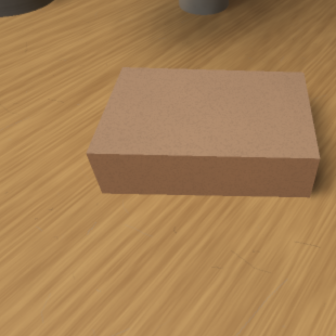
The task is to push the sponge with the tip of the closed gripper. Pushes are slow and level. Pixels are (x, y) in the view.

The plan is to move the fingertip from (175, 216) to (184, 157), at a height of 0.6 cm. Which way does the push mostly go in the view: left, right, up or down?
up

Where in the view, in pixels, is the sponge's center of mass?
(210, 128)

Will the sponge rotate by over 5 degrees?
Yes.
